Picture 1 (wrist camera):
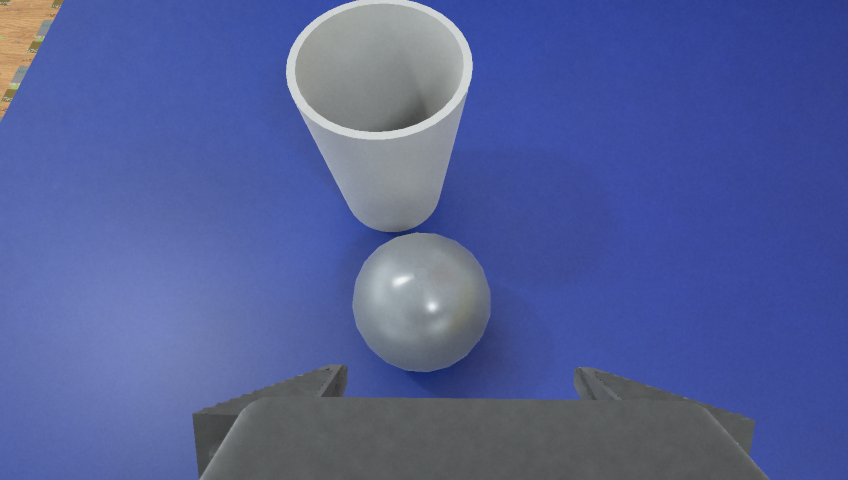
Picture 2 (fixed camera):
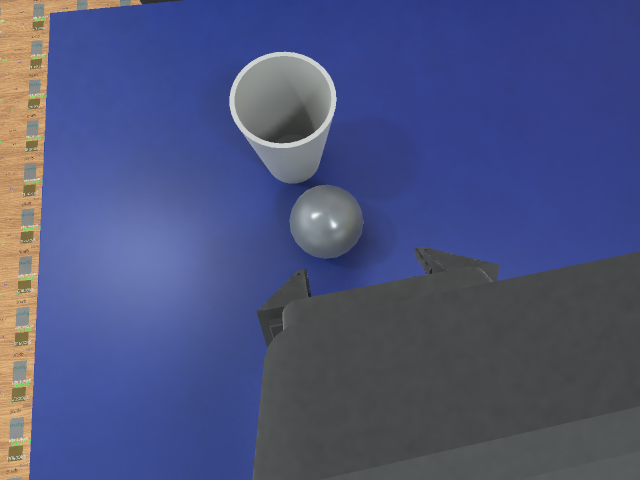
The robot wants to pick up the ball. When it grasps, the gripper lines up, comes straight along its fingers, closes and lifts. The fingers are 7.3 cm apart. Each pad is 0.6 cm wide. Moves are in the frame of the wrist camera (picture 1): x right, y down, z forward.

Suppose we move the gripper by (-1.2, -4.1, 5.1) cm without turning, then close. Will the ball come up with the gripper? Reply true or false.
false

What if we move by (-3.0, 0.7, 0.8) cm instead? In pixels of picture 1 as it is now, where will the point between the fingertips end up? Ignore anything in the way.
(370, 390)

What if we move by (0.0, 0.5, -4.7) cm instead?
(472, 440)

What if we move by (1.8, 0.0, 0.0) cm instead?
(516, 374)

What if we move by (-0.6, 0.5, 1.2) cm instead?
(440, 379)

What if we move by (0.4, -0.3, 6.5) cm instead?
(460, 332)

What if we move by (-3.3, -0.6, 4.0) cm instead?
(370, 334)

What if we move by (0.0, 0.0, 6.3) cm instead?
(450, 339)
